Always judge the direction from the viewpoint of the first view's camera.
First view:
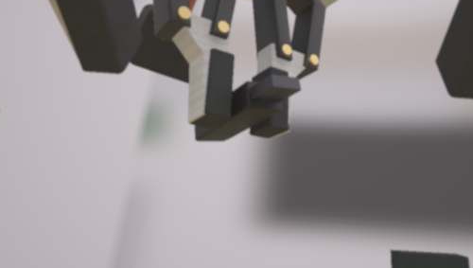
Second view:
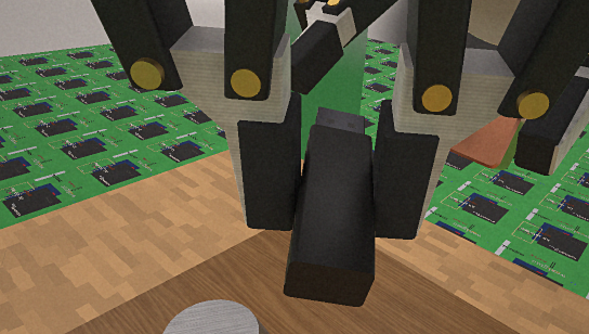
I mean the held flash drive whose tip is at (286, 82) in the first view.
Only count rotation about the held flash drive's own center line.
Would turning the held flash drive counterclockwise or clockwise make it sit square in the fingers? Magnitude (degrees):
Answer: Clockwise, 8.7 degrees

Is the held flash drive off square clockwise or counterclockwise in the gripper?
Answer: Counterclockwise
